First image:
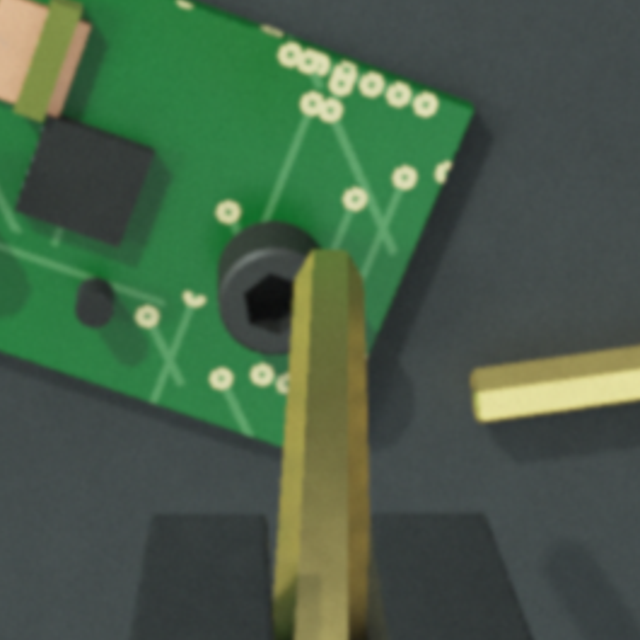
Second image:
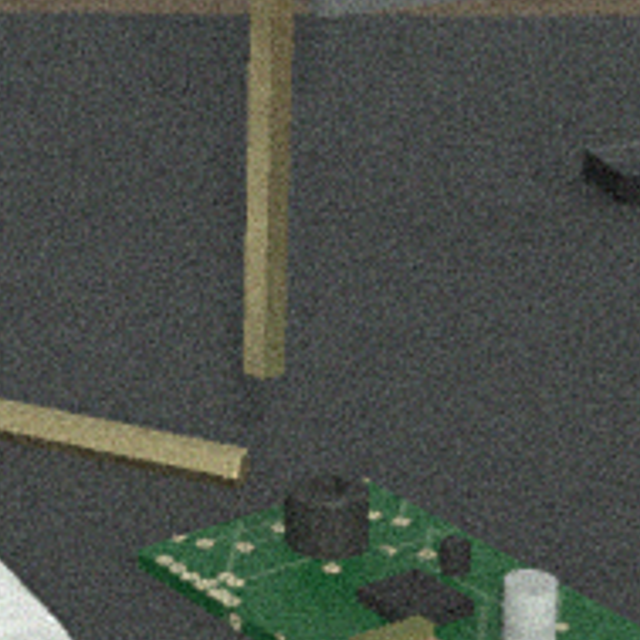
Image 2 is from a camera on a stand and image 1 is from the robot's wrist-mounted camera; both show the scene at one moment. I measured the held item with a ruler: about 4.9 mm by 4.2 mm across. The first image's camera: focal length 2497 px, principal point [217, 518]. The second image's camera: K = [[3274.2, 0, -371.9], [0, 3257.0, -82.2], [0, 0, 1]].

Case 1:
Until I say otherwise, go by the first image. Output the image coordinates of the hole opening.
[275, 304]

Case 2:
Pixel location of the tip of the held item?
[329, 277]

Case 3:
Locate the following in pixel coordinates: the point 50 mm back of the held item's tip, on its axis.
[323, 538]

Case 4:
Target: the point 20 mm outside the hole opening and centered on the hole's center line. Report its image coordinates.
[283, 405]

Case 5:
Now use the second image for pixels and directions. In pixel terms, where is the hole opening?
[327, 484]

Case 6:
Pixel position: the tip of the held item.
[263, 369]

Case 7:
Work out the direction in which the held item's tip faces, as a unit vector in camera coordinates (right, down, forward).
[0.05, 0.93, 0.36]

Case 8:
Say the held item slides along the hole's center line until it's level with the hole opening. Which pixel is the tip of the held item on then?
[262, 503]

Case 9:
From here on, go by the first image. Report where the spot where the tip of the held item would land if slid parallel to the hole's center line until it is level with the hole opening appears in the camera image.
[319, 206]

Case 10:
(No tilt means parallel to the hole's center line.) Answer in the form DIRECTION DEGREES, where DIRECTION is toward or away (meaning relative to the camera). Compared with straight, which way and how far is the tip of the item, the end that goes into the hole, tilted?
away 5

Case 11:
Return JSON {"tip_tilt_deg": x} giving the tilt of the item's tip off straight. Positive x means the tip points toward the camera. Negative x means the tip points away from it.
{"tip_tilt_deg": -5}

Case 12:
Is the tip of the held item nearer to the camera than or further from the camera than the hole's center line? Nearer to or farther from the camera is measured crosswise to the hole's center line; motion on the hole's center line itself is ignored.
Nearer

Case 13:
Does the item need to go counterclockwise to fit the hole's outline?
No

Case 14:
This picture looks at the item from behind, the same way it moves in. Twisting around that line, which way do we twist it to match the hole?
Clockwise.

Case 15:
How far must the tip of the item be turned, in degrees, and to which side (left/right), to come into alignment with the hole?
3 degrees, left

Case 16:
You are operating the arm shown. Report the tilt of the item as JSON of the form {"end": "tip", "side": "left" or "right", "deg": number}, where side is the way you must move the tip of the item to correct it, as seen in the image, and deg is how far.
{"end": "tip", "side": "left", "deg": 3}

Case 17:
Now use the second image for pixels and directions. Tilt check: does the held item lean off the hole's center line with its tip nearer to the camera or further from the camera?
Further
